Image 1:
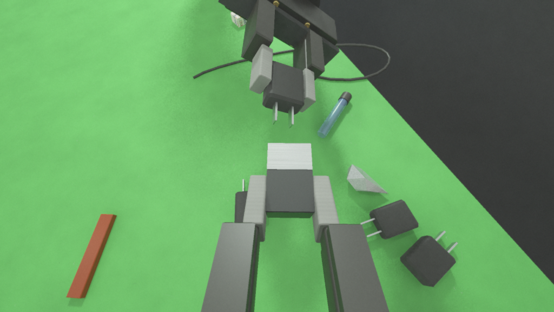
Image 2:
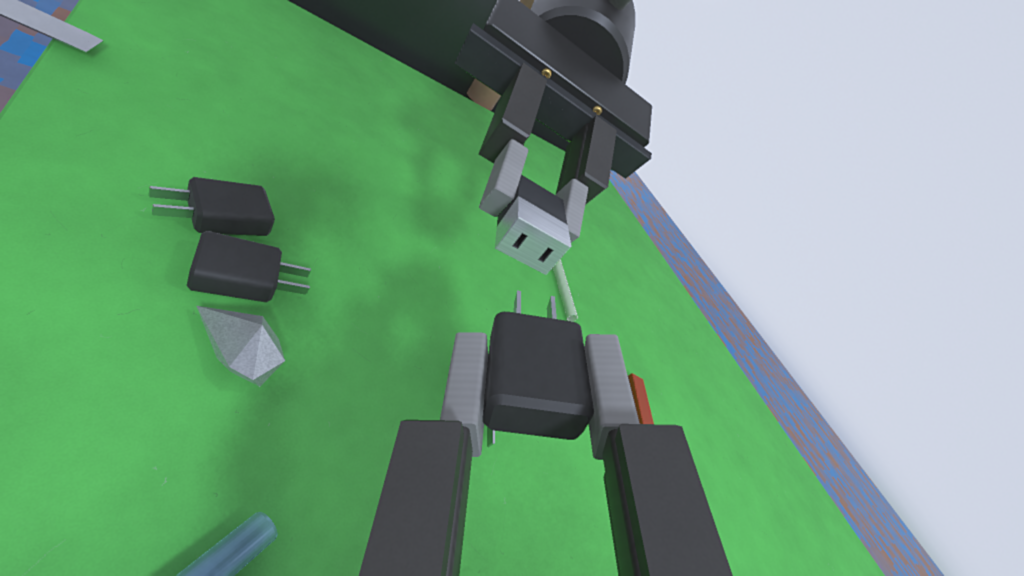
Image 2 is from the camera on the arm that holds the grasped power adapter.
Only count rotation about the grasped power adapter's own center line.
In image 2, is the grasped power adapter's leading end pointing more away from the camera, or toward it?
away

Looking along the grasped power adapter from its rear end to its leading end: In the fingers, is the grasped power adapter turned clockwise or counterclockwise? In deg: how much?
clockwise, 11°

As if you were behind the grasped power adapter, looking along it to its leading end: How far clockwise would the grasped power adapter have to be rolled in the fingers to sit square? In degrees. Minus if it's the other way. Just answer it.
-11
